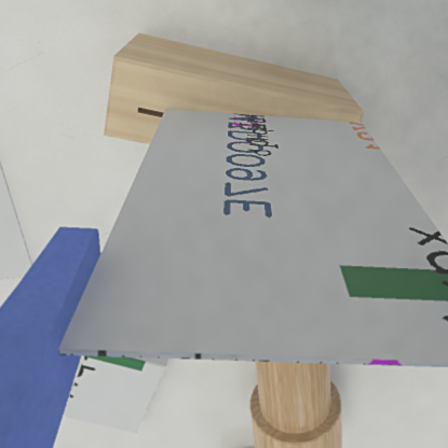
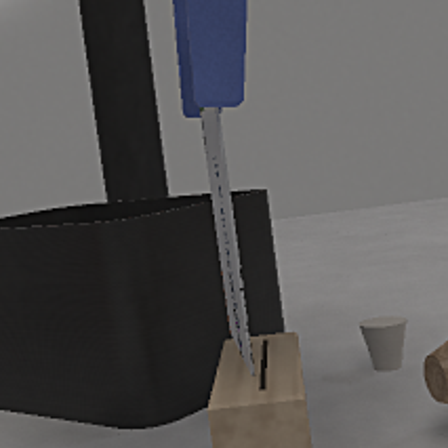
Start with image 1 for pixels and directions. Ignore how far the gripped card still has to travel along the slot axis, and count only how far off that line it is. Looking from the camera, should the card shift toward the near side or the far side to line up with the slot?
Far side

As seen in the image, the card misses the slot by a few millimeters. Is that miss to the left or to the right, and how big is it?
To the right, 9 mm

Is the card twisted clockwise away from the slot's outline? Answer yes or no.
No
